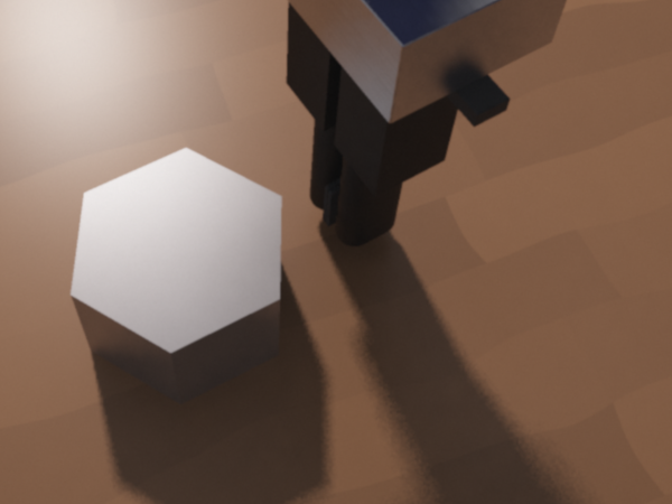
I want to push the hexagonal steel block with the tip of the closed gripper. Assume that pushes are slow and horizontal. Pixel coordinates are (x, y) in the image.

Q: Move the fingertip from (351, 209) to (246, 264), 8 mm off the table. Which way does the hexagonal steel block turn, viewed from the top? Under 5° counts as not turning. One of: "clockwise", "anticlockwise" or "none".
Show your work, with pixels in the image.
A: In the image, it goes mostly left.
The center of mass is at (183, 275). Projected to the push's height, it's at (186, 294).
The push's line passes through the center of mass.
Pushing left, through the center of mass, slides it with almost no turn.
Answer: none
